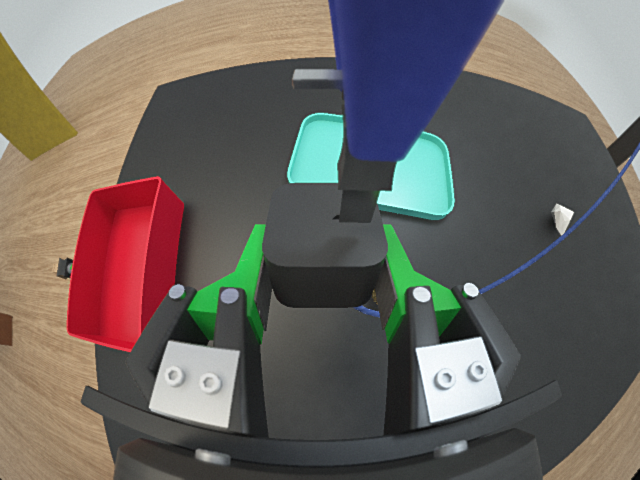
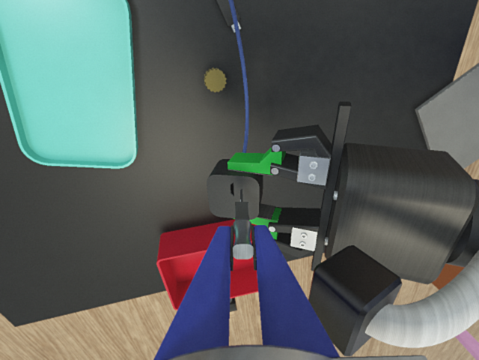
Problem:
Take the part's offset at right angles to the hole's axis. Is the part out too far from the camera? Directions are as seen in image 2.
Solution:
No
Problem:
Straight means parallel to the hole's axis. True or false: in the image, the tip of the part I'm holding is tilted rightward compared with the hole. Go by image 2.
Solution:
False
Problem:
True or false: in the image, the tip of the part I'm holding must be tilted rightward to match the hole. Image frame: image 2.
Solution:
True
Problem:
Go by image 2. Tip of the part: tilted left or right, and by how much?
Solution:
Left by 11°
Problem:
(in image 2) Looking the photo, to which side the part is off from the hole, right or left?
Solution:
Right
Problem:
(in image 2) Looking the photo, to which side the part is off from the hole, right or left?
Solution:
Right
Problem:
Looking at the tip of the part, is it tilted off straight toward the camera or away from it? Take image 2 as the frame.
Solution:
Away
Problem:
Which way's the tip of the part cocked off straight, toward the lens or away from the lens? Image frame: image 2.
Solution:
Away
